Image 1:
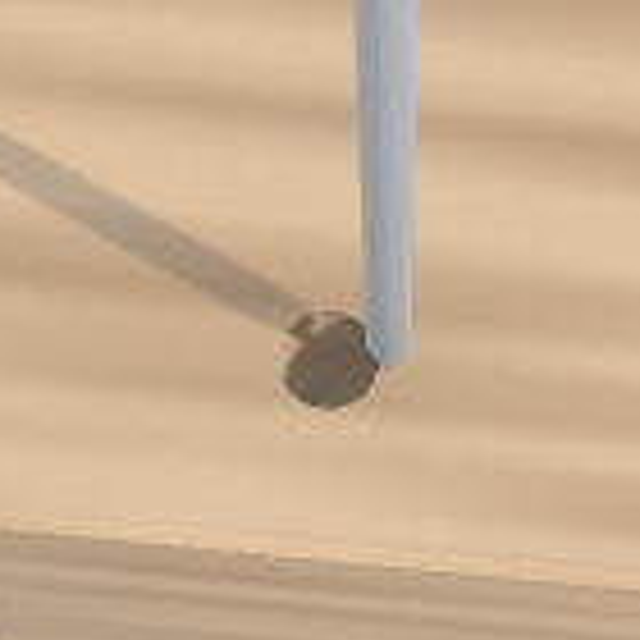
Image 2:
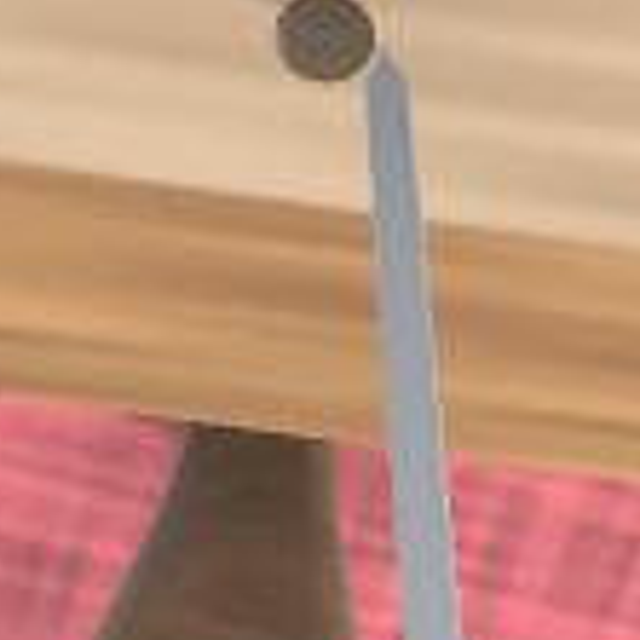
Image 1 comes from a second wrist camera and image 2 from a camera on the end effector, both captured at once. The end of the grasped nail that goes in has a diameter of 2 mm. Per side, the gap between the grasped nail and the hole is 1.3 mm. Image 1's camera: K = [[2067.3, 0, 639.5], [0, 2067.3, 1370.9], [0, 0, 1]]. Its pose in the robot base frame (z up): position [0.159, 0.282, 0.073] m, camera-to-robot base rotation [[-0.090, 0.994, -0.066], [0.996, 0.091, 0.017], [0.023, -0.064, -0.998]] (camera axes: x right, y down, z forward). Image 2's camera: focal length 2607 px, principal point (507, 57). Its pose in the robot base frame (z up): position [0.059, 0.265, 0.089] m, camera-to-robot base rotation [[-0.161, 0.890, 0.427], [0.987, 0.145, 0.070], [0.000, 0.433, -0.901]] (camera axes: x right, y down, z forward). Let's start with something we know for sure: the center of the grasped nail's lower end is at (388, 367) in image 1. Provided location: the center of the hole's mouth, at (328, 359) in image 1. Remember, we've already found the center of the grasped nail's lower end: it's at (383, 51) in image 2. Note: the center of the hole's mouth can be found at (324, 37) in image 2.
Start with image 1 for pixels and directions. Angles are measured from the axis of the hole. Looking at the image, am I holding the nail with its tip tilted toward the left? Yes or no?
Yes
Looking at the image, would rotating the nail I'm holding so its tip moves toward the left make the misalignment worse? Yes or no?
Yes
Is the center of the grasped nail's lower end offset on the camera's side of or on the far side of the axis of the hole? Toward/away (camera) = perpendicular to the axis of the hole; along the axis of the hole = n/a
Camera's side
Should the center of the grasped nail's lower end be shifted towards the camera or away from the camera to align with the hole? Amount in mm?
1 mm away
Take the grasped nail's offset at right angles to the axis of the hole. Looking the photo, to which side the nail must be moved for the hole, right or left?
Left
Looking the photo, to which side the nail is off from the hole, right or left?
Right
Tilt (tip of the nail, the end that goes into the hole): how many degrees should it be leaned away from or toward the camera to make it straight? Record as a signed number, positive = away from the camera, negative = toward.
-9°
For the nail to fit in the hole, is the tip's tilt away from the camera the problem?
Yes
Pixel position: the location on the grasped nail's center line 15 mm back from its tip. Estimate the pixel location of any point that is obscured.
(387, 203)
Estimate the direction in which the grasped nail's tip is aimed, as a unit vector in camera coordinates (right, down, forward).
[-0.12, -0.07, 0.99]
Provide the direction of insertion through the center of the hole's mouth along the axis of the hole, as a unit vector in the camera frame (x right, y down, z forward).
[-0.02, 0.06, 1.00]
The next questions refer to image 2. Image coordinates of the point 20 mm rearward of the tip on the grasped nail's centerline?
(407, 340)
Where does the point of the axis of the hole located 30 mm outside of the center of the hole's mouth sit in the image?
(269, 410)
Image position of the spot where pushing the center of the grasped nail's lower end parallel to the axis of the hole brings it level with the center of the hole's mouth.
(384, 49)
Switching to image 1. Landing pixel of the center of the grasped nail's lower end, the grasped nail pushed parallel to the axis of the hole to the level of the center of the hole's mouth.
(388, 370)
